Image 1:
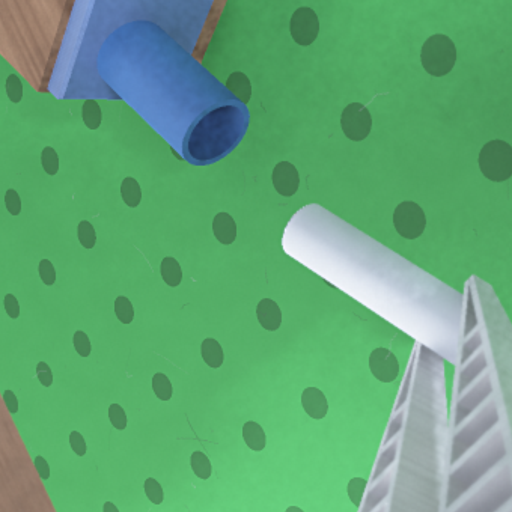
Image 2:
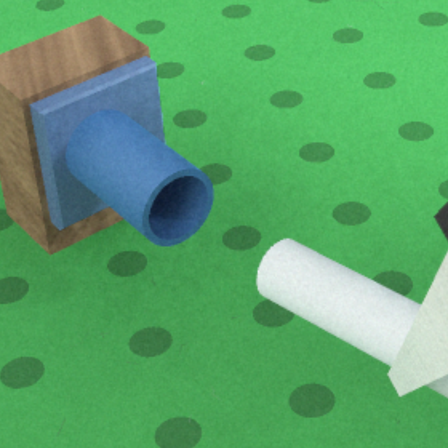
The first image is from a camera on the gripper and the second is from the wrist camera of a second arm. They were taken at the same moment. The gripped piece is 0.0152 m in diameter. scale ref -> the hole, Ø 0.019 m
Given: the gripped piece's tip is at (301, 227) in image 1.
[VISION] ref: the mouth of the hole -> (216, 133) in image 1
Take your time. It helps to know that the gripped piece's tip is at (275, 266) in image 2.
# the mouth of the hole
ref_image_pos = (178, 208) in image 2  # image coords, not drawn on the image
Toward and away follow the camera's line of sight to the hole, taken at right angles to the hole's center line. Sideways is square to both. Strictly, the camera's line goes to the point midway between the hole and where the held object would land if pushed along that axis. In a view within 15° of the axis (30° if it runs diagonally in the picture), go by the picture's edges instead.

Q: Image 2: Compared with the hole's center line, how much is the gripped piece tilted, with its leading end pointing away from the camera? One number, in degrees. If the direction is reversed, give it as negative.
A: -7

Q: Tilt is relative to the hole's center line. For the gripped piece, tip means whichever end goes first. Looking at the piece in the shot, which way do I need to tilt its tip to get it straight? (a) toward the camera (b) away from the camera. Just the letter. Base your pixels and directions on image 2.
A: b

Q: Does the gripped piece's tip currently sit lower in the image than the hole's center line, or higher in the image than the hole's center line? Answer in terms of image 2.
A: Higher

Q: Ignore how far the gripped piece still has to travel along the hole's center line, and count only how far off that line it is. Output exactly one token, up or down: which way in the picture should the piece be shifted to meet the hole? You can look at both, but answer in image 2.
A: down

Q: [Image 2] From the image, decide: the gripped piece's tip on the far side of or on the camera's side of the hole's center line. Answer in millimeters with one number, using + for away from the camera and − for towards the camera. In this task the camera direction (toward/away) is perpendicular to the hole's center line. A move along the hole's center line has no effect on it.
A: -4.6

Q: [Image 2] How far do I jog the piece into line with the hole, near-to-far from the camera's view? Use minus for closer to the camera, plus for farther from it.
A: +4.6 mm

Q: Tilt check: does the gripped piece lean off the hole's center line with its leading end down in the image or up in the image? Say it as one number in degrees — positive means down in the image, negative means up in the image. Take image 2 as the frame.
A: +9

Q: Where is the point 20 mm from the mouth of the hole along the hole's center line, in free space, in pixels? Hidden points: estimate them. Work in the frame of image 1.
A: (262, 176)

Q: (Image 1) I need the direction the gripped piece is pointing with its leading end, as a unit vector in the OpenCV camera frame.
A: [-0.80, -0.49, 0.34]

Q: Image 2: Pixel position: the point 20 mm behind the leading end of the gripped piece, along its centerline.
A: (340, 300)

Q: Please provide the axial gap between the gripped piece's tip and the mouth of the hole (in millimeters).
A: 41.9

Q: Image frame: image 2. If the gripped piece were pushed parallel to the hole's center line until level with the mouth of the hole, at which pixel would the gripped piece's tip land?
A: (177, 190)

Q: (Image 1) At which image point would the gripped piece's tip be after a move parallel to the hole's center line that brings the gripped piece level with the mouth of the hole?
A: (201, 133)

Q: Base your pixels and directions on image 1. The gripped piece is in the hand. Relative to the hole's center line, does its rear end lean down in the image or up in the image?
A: Up

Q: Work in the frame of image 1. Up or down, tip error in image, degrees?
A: Down 9°
